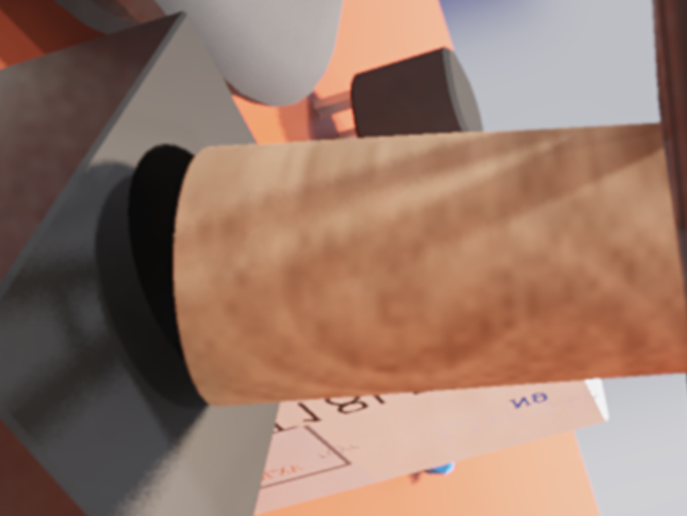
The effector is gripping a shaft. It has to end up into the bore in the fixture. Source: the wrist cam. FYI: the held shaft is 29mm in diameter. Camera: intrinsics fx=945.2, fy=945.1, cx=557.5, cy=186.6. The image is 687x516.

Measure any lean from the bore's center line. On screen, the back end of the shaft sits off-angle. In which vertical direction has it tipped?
Down
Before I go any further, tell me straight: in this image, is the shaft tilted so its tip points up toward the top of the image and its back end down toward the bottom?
Yes
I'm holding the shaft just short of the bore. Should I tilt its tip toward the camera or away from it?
Away from the camera.
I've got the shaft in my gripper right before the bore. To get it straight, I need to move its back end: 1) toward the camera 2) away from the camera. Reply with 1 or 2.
1
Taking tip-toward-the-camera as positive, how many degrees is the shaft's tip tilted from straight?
8.2 degrees
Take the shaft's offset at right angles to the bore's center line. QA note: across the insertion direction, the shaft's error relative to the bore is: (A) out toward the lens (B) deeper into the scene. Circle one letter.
A
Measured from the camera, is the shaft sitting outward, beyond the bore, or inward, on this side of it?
Inward
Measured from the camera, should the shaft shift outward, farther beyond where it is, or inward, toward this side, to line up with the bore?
Outward
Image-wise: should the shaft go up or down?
Up
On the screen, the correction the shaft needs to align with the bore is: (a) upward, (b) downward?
(a) upward
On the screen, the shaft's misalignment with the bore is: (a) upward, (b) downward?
(b) downward
